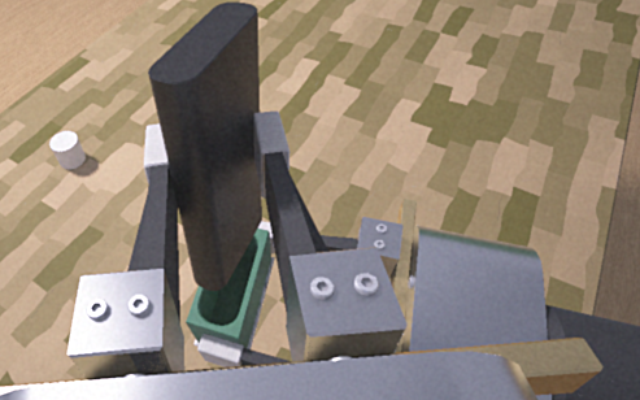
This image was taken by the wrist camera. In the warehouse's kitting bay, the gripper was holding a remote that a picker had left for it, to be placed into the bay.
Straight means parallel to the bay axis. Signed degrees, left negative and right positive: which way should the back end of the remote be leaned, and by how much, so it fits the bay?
-4.4°

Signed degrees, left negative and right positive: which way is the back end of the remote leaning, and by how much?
+4.4°

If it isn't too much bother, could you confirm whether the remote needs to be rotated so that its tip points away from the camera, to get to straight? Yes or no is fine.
Yes

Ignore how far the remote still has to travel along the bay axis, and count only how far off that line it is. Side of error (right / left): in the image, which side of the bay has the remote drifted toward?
Right

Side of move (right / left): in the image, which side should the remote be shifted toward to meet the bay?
Left

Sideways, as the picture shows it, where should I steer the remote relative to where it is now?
Further left

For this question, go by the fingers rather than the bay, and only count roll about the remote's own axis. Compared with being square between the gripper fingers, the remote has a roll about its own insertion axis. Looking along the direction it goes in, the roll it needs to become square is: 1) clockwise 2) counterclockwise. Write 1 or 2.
2

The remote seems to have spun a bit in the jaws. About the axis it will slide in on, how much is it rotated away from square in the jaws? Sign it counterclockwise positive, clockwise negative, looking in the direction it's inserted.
-31.6°

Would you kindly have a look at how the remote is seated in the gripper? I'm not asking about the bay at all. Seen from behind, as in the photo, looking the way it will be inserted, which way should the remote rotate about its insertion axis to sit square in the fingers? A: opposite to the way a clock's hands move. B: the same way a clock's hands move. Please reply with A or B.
A

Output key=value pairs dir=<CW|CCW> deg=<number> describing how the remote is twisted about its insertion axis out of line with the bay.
dir=CW deg=8.7

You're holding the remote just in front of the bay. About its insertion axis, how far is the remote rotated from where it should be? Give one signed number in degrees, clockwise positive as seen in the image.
+8.7°

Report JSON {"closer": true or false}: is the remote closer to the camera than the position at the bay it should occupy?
{"closer": true}
